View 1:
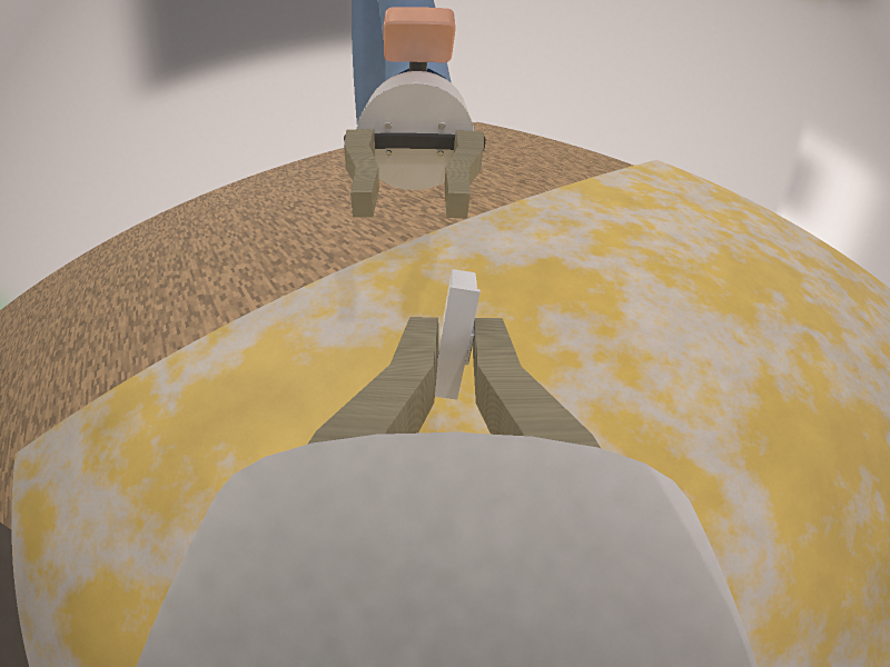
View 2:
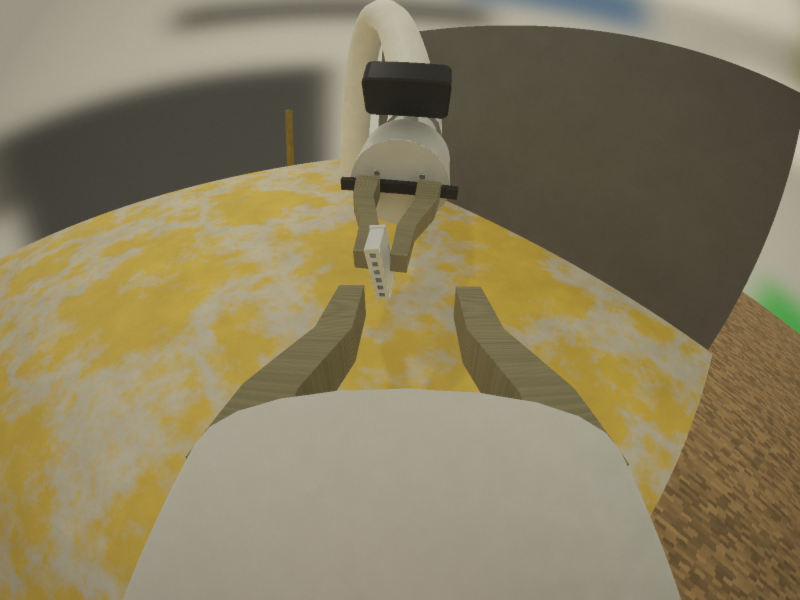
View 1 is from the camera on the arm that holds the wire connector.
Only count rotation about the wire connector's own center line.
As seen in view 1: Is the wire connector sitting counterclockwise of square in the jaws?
no
